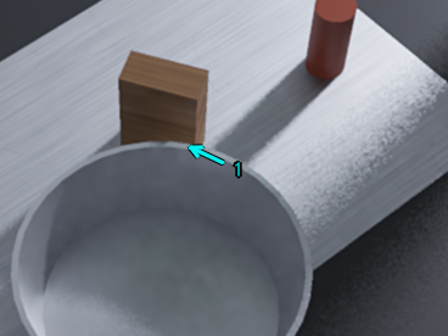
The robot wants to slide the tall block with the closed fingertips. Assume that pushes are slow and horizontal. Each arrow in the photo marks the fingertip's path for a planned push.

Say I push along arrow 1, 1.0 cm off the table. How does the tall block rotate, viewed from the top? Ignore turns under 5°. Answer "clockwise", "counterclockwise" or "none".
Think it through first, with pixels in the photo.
The push goes from (222, 162) to (190, 147).
In the photo, it goes mostly left.
The center of mass is at (163, 110). Projected to the push's height, it's at (162, 134).
The push's line passes through the center of mass.
Pushing left, through the center of mass, slides it with almost no turn.
Answer: none
